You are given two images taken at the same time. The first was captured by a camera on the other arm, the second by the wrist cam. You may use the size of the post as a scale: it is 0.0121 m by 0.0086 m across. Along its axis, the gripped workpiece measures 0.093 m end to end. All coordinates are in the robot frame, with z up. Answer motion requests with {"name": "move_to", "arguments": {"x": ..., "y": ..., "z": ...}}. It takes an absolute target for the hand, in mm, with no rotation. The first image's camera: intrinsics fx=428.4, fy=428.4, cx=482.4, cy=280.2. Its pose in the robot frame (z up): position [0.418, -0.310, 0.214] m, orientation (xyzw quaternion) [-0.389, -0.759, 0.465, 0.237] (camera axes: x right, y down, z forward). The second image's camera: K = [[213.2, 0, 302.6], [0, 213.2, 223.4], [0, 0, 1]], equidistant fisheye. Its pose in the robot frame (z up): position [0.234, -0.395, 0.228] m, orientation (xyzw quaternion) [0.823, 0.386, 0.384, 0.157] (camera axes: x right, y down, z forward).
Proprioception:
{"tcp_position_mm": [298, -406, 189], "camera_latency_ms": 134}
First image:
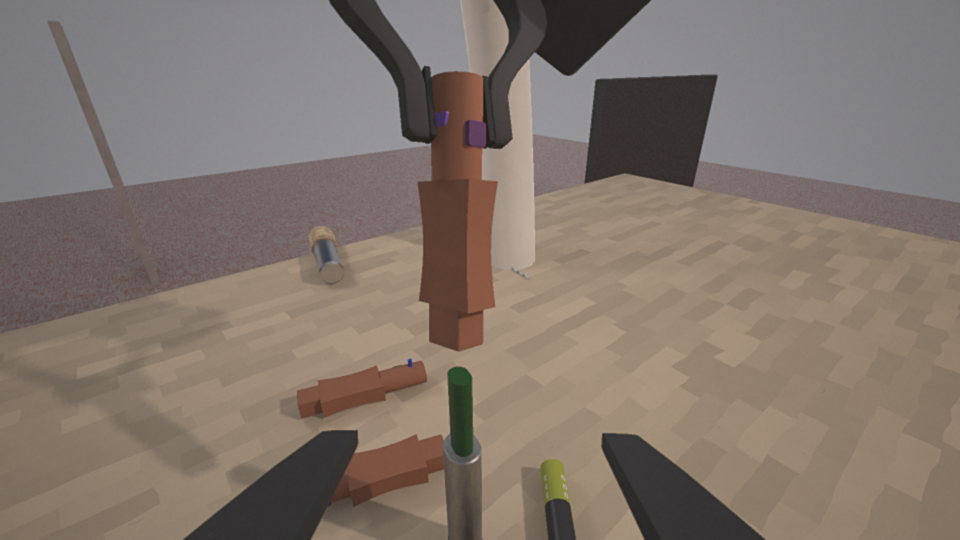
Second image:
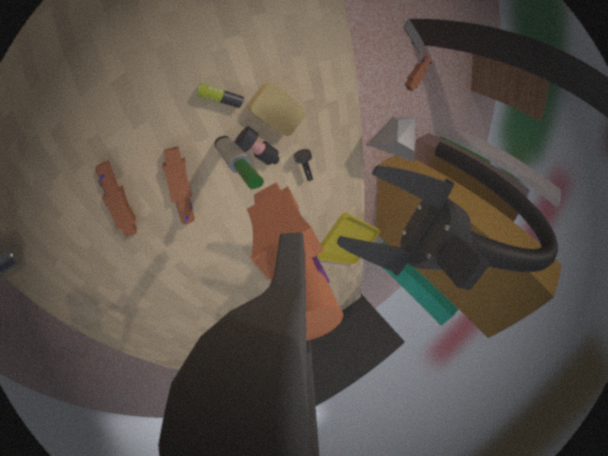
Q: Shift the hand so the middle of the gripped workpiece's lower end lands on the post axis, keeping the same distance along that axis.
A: {"name": "move_to", "arguments": {"x": 295, "y": -407, "z": 189}}
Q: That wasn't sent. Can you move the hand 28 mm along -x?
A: {"name": "move_to", "arguments": {"x": 270, "y": -406, "z": 189}}
